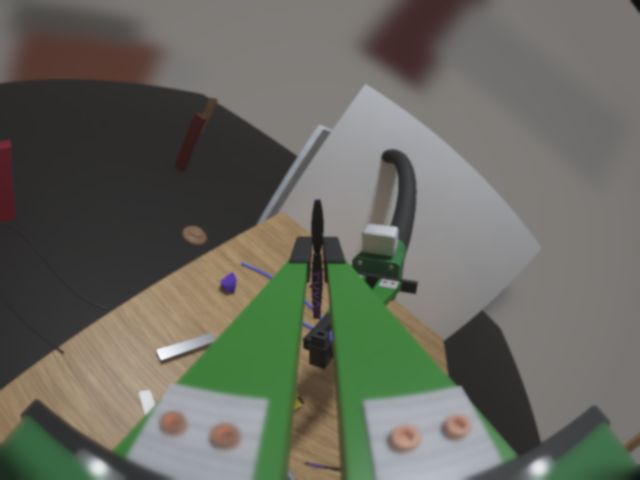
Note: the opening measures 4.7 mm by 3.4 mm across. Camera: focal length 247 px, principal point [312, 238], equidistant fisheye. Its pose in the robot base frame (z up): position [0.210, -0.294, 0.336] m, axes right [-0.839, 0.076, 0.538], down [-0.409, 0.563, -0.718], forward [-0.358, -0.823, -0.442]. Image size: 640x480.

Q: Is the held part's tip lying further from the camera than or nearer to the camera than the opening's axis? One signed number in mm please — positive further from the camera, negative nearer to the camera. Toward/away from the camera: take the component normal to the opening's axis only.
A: 0.8

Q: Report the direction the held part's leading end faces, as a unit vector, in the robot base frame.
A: [-0.49, 0.34, -0.81]

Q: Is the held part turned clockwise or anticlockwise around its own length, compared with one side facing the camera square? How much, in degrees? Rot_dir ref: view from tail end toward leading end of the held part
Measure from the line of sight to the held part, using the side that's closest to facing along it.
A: Unclear from this view: somewhere between 36 degrees clockwise and 19 degrees anticlockwise. A closer look or another angle would help.

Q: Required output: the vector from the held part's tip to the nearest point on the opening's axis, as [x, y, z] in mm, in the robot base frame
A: [-1.9, 1.0, 1.6]

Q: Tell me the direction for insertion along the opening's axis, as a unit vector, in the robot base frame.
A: [-0.49, 0.34, -0.81]

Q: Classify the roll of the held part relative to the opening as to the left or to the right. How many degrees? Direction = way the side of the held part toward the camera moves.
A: Hard to tell from this view: probably between 5 degrees left and 51 degrees right. I'd look again from closer, or from another side.

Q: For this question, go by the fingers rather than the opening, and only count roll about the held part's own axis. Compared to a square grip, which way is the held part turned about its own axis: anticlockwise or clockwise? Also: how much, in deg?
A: Unclear from this view: probably between 33 degrees clockwise and 22 degrees anticlockwise. I'd look again from closer, or from another side.

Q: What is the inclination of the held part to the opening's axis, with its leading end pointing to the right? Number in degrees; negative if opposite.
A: 0

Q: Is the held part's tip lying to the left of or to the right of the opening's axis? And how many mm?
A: Left, 2.5 mm
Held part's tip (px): [316, 318]
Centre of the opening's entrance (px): [320, 333]
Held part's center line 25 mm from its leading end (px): [317, 279]
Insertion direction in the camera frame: [0.00, 0.97, 0.25]
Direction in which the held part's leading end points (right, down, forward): [0.00, 0.97, 0.25]
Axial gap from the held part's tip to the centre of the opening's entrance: 11.1 mm
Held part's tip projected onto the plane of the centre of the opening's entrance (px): [316, 333]
